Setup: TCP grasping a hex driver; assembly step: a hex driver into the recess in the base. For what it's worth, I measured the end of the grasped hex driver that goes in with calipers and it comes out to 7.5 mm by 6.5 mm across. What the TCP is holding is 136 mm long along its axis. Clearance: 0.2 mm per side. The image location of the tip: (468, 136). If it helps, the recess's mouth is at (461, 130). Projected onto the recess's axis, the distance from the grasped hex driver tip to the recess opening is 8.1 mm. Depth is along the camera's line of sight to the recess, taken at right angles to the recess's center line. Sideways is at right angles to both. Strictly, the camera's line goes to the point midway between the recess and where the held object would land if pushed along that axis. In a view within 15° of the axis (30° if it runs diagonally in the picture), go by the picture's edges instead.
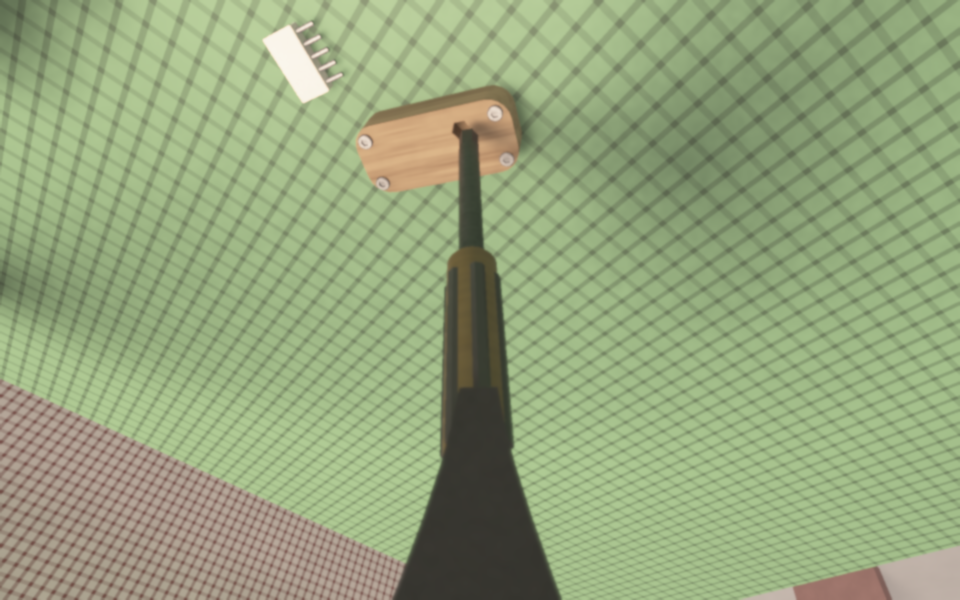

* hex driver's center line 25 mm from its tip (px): (469, 171)
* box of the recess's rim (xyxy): [452, 121, 470, 139]
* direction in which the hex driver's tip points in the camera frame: [-0.03, -0.71, 0.70]
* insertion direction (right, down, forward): [0.13, -0.65, 0.75]
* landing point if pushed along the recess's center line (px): (471, 127)

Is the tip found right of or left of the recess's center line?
right

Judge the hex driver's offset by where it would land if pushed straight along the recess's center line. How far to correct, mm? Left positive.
3.4 mm

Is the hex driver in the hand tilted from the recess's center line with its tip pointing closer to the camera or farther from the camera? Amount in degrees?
1 degree closer

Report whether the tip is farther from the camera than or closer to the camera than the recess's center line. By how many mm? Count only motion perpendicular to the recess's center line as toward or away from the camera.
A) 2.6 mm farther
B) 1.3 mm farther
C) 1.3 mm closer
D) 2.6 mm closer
D

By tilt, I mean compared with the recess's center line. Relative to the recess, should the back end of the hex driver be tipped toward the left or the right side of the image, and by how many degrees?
Toward the left side, 10 degrees

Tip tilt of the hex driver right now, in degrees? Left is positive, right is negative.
+10°

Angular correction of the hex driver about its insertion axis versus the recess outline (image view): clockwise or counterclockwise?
counterclockwise
